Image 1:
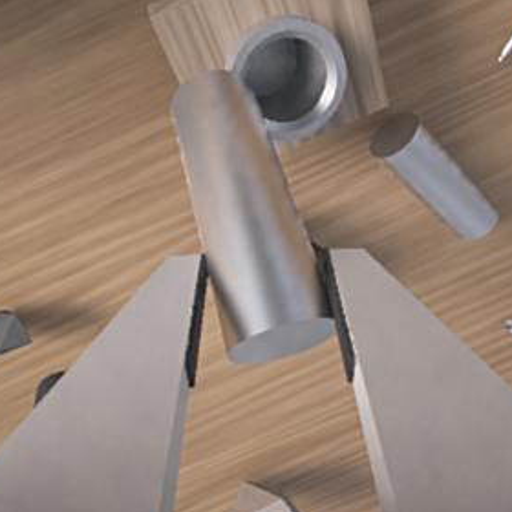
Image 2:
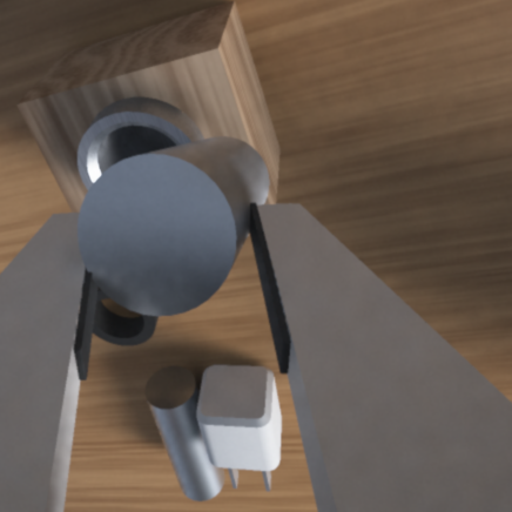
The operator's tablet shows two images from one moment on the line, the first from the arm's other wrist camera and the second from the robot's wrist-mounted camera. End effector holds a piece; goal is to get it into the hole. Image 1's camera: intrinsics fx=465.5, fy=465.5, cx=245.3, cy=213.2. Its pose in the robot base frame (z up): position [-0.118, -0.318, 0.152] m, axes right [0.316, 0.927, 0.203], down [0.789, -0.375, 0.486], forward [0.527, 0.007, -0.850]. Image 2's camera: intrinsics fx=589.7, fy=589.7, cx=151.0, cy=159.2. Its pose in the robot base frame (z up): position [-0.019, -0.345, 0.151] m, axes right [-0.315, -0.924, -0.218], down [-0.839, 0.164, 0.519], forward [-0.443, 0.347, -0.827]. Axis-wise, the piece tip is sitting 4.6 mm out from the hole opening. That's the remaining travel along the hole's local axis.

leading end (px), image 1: x=213, y=104
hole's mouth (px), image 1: x=288, y=83
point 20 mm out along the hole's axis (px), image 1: x=315, y=107
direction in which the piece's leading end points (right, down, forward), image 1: [-0.24, -0.82, 0.52]
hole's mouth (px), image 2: x=139, y=169
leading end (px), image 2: x=222, y=182
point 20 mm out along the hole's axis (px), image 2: x=115, y=223
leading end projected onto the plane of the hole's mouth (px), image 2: x=225, y=170
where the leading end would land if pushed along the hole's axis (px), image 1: x=210, y=98
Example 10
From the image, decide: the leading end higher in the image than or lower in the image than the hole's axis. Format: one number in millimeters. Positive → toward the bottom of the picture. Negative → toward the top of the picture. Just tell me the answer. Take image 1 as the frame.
+2.6
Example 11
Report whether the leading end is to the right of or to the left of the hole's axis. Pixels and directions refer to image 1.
left
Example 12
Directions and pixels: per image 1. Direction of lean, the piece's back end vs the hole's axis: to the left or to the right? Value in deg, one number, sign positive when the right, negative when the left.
+4
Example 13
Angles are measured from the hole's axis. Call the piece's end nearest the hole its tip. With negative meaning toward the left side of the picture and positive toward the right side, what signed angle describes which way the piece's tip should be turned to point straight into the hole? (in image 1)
+4°
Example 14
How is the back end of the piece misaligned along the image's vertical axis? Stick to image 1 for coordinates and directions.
Tilted down
